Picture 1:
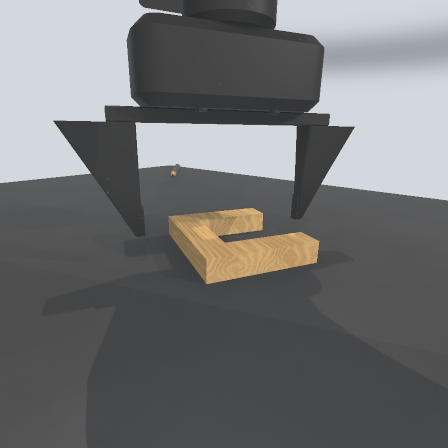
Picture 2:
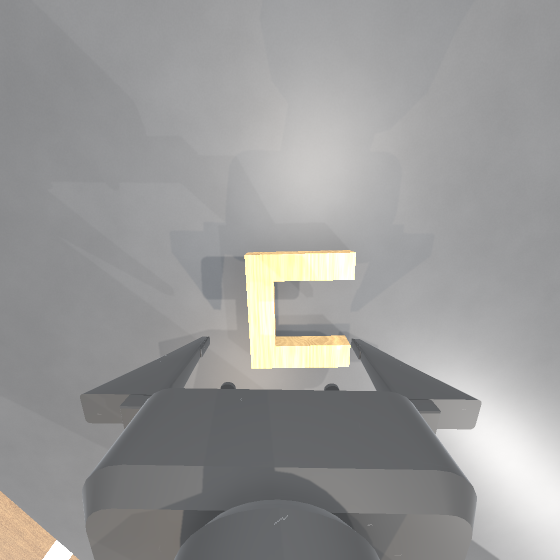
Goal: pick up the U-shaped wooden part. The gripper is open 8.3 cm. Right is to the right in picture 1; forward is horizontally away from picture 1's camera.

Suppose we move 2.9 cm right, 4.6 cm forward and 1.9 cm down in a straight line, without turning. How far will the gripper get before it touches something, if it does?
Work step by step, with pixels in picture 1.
Path of the gripper's tip: [225, 226] to [266, 231]
Height above the table: 1.9 cm to 0.0 cm
After 3.0 cm, a finger hits the U-shaped wooden part at [181, 230].
Answer: About 3.0 cm
